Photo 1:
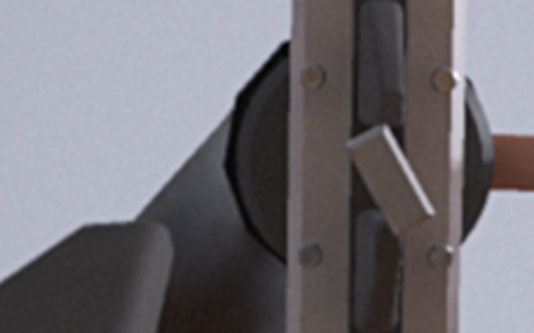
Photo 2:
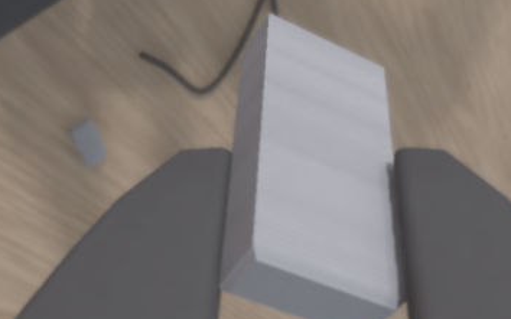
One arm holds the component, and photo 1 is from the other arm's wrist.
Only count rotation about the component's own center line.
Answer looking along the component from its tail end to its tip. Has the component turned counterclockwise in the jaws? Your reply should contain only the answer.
no
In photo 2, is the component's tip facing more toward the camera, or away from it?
away
